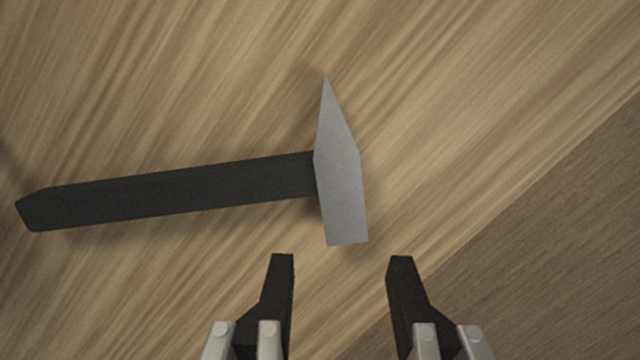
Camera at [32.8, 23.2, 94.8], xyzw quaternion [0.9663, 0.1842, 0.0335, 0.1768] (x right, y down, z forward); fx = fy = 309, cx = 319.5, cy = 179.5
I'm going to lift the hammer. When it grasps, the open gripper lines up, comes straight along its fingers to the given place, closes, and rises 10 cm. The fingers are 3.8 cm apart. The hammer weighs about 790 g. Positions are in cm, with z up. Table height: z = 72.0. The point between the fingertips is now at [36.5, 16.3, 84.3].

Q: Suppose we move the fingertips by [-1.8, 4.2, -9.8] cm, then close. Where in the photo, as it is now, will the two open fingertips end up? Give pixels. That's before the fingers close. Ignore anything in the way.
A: [302, 115] and [360, 116]

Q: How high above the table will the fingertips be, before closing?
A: 2.5 cm

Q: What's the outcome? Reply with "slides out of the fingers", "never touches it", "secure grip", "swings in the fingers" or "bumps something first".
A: swings in the fingers

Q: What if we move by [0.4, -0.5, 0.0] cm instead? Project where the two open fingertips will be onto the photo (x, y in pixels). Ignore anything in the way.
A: [298, 278] and [390, 279]

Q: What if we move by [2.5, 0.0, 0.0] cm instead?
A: [351, 285] and [442, 286]
